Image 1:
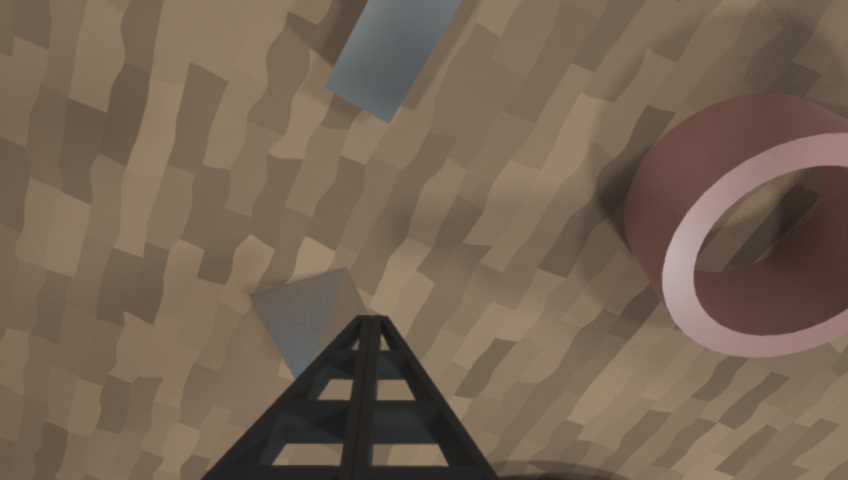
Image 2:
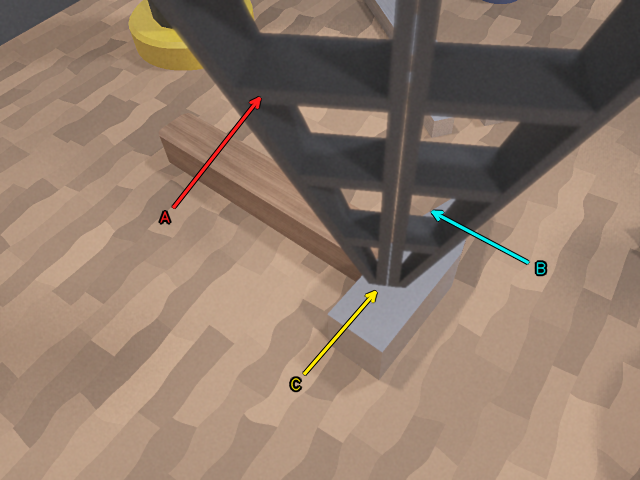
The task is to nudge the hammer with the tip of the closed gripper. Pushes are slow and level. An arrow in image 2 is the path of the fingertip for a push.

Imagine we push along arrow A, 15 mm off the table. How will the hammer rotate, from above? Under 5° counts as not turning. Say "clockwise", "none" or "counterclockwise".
clockwise
